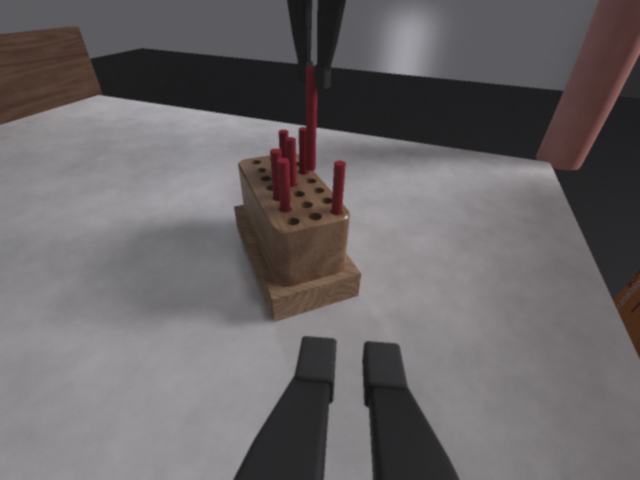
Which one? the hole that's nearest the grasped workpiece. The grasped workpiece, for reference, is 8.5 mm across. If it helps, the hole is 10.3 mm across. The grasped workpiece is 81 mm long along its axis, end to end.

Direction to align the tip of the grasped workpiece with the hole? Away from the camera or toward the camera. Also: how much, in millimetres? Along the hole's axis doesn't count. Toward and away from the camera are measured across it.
Toward, 1 mm
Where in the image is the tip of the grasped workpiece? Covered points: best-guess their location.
(310, 168)
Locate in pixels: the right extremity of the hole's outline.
(316, 181)
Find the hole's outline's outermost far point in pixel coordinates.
(310, 178)
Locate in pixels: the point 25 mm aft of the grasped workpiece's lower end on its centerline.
(311, 141)
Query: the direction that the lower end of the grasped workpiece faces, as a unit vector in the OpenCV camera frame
[-0.02, 0.79, 0.61]
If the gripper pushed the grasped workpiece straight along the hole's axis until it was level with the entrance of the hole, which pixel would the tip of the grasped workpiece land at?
(310, 180)
